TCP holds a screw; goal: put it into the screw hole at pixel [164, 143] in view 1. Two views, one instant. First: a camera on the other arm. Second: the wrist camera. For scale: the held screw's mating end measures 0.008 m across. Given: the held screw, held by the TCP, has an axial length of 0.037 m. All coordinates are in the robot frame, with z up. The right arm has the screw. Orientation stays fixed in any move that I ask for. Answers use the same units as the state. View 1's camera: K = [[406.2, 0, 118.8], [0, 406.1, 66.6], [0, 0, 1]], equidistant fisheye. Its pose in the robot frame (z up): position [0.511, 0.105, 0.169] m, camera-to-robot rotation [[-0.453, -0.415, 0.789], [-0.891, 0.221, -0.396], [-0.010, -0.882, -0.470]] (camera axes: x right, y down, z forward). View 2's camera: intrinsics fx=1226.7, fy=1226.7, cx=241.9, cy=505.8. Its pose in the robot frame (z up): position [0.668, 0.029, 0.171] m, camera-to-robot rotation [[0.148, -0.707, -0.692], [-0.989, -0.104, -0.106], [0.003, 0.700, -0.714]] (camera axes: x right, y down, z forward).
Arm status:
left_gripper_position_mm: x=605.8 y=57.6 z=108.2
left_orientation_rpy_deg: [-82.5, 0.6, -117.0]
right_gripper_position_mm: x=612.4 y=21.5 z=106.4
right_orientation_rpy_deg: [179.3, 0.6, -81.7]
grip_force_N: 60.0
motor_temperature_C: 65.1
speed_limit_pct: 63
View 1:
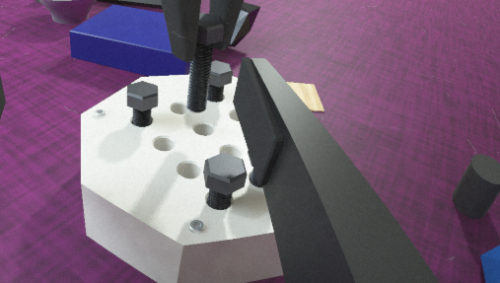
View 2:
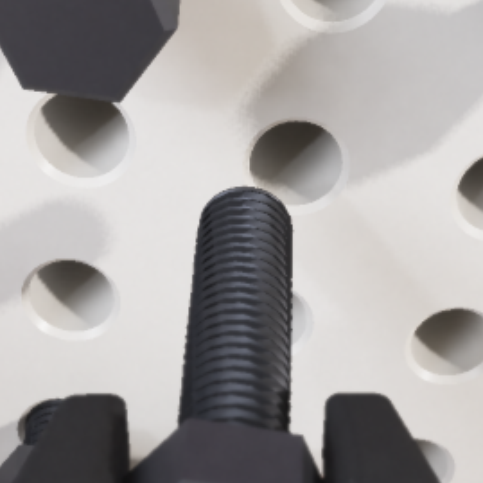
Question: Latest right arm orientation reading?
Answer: [179.3, 0.6, -81.7]

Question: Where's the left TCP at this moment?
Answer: x=605.8 y=57.6 z=108.2
